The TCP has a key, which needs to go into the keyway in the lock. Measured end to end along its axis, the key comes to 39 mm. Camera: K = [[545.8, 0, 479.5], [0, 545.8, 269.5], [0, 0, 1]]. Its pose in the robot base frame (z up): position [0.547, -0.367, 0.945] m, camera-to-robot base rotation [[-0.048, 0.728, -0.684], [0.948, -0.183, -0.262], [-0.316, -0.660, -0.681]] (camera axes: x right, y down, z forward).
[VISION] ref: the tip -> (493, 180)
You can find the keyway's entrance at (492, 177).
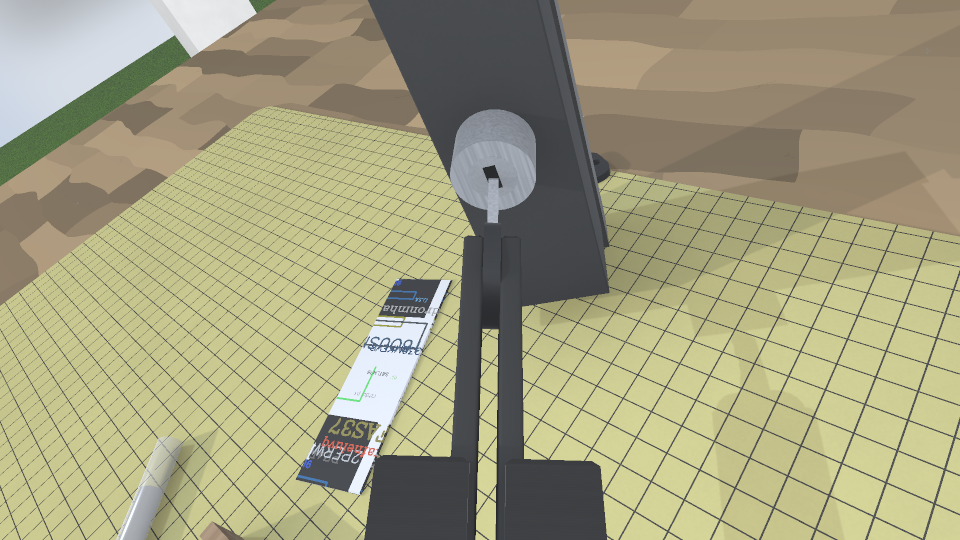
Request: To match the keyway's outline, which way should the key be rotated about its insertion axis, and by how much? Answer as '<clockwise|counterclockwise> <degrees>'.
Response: counterclockwise 18.5

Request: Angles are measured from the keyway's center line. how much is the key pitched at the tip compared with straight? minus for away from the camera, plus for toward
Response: +3.2°

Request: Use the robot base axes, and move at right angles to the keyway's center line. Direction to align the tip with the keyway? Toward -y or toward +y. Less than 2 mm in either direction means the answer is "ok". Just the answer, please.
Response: ok

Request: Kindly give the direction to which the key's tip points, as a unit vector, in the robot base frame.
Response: [-1.00, 0.00, 0.07]

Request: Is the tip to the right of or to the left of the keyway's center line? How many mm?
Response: 0.3 mm right

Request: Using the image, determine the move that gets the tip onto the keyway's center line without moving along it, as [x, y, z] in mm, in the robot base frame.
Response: [0.0, 0.0, 0.8]

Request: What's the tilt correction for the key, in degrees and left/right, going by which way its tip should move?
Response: 2.1° right

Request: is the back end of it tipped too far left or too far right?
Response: right

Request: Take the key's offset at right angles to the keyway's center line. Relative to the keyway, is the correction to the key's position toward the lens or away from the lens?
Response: Toward the lens
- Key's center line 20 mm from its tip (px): (492, 242)
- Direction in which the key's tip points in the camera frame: [0.03, -0.77, 0.64]
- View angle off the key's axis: 41.1 deg
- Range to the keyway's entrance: 13.2 cm
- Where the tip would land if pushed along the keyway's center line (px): (493, 180)
